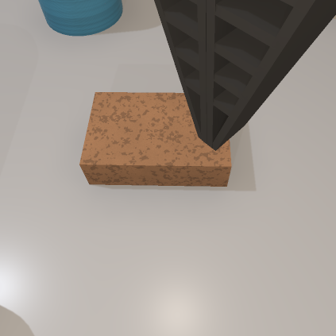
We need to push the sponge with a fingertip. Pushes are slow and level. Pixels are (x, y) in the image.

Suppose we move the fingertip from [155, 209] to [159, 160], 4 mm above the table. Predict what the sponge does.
It slides along with almost no turn.
